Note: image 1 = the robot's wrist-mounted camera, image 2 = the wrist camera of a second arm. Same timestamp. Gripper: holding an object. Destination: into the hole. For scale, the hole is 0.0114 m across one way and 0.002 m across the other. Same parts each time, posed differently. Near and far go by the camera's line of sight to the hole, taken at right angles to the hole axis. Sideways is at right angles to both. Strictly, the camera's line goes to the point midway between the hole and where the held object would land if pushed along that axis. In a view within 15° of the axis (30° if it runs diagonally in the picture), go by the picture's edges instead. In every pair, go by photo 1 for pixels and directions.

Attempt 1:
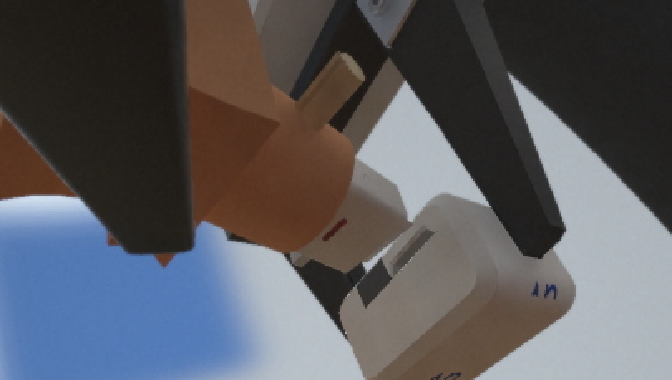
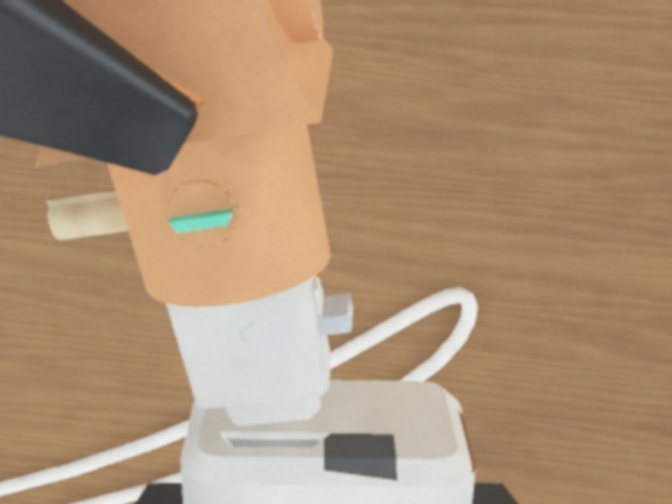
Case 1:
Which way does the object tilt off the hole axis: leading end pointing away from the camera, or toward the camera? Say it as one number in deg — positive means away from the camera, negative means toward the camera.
+3
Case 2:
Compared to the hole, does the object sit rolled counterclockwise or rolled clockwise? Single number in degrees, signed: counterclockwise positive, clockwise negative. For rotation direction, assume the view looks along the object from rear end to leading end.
-4
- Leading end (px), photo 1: (388, 240)
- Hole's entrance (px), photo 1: (408, 251)
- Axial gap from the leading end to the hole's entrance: 4 mm

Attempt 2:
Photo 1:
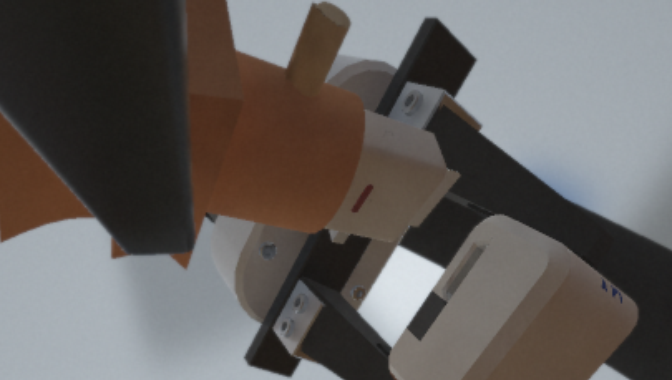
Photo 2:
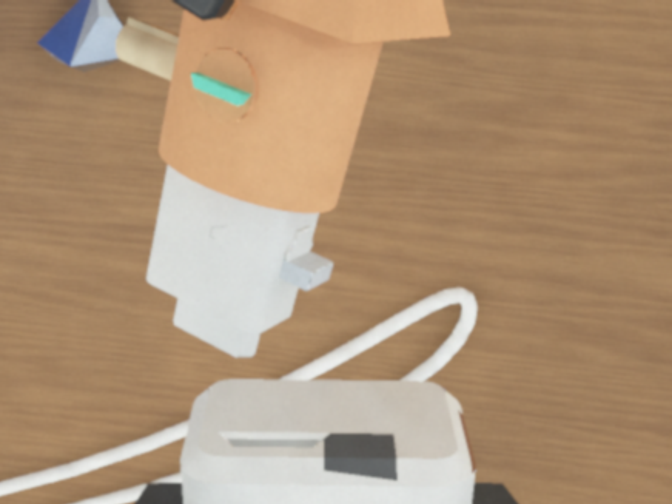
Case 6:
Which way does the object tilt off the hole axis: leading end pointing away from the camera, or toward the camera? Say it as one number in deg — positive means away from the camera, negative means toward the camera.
0
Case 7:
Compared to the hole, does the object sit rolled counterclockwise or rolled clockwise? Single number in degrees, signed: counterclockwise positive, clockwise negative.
-29
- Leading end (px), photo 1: (437, 198)
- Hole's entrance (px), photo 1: (462, 270)
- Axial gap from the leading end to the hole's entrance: 13 mm
